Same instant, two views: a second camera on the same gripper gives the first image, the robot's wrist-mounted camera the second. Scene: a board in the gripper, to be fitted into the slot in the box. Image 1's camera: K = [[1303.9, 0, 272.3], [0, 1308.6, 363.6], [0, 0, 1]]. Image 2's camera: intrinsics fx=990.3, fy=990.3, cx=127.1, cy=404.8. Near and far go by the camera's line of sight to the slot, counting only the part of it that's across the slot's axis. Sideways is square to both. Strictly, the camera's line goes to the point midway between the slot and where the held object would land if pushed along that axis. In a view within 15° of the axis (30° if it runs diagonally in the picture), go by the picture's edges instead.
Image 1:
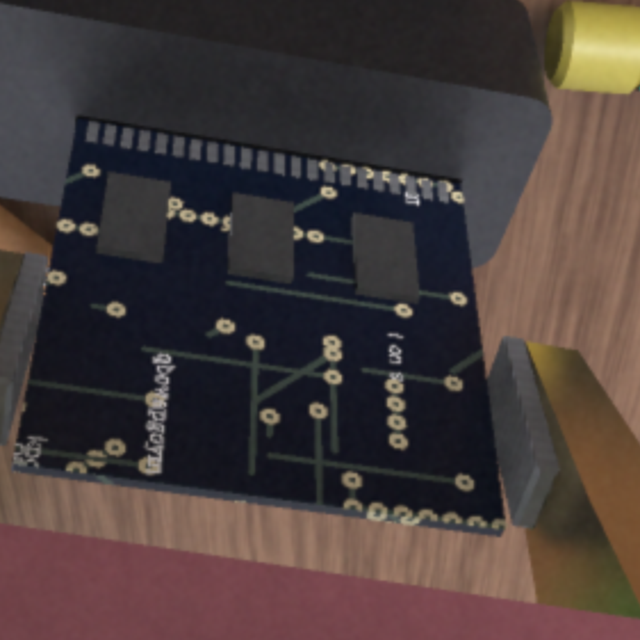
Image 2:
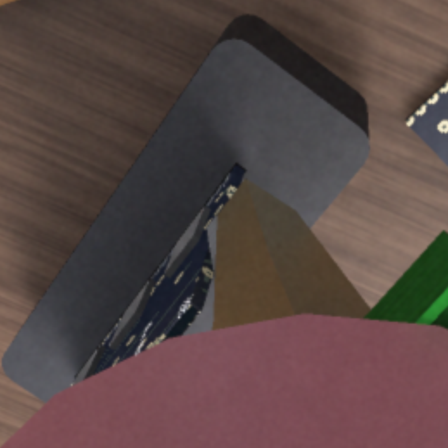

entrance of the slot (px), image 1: (272, 154)
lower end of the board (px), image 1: (271, 156)
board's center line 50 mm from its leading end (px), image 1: (264, 493)
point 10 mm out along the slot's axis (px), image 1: (271, 209)
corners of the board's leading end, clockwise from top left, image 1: (80, 118), (457, 182), (453, 193), (79, 129)
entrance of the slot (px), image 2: (154, 281)
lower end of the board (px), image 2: (153, 282)
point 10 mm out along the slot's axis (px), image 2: (143, 307)
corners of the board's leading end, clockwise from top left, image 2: (234, 166), (243, 172), (84, 382), (76, 376)
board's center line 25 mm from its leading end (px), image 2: (123, 351)
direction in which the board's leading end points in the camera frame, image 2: [0.19, -0.49, 0.85]
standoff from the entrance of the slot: 0.3 mm
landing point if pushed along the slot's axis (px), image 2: (154, 281)
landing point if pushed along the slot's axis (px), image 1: (271, 154)
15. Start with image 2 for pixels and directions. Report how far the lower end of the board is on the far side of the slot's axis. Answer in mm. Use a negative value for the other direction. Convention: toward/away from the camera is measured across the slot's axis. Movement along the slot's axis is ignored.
0.0
